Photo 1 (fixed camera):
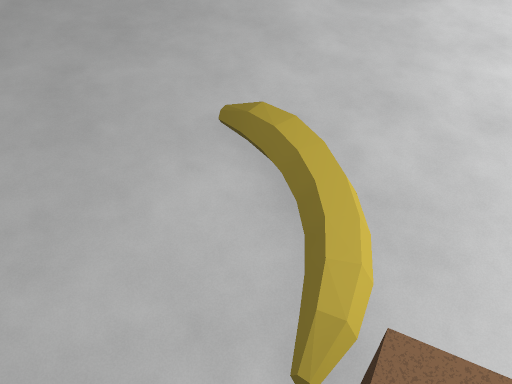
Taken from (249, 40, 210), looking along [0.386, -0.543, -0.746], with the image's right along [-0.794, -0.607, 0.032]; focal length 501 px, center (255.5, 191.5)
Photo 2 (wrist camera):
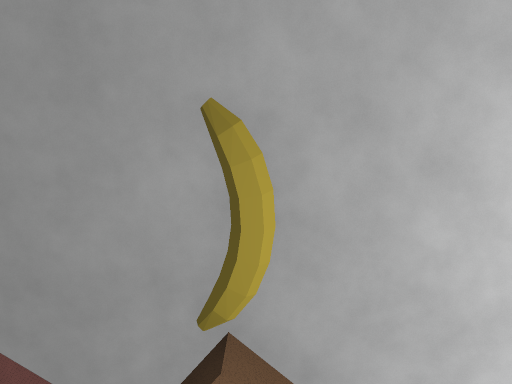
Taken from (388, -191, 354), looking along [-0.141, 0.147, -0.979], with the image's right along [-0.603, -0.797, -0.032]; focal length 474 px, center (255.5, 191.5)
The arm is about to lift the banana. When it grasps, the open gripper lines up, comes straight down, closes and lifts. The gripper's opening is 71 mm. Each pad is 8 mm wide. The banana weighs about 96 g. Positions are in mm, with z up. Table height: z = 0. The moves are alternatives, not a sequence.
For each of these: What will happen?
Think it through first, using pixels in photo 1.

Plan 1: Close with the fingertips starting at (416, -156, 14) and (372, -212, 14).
Open fingertips: (225, 94) and (330, 80)
Their height above the table: 14 mm
Way in: clear.
Between the pads: nothing. They close 8 mm to the side of it.
Answer: The fingers miss it, and close on air.

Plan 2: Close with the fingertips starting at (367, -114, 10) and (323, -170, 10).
Open fingertips: (244, 170) and (363, 151)
Their height above the table: 10 mm
Way in: clear.
The fingers overlap it by 18 mm from their tips.
Width at the pads: 34 mm
Once gripped, the pads press on it about 15° from head-on.
Weight: about 96 g
Center of mass: (309, 200), 32 mm horizontally from the middle of where it's gripped
The pads can hold that.
Answer: It's held firmly, and lifts cleanly.
